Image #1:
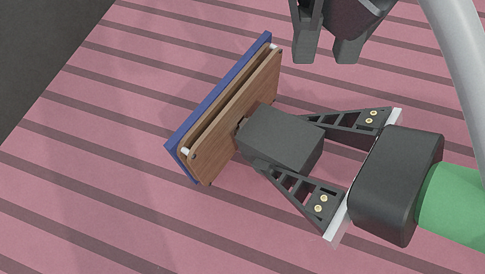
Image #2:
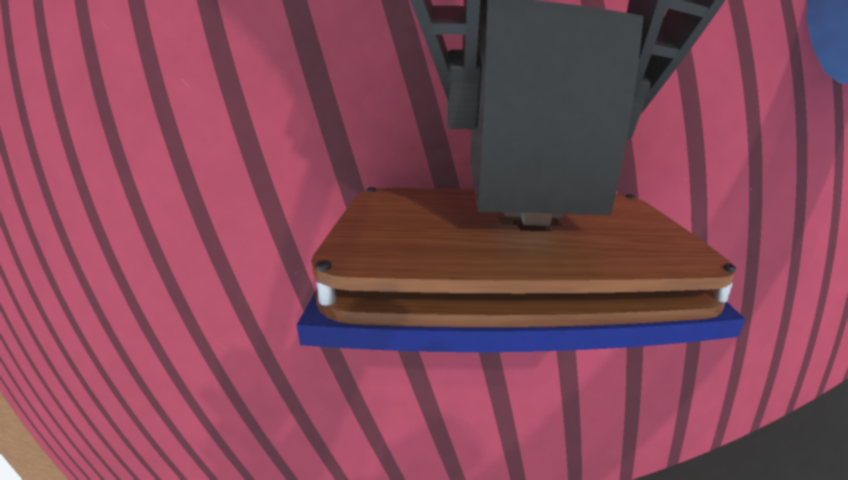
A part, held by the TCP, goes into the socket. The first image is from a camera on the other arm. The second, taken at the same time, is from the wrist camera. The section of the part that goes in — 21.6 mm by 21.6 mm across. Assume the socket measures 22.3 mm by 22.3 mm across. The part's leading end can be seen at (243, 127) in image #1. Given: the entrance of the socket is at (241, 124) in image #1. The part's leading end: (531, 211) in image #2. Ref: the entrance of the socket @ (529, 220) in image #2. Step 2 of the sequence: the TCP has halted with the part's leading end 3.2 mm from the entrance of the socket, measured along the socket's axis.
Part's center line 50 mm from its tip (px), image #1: (288, 149)
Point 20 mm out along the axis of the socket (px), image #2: (533, 166)
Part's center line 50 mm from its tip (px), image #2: (545, 74)
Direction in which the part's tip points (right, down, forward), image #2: [0.01, 0.85, 0.53]
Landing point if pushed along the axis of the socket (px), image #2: (530, 219)
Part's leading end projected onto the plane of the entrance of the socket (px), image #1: (240, 125)
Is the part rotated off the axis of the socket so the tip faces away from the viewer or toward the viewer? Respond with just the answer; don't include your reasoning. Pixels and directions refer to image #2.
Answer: Away
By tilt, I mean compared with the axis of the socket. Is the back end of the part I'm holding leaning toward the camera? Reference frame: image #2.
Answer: Yes.
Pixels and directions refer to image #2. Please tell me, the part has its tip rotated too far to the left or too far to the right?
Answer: Too far to the left.
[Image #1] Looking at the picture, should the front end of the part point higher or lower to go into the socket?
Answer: higher
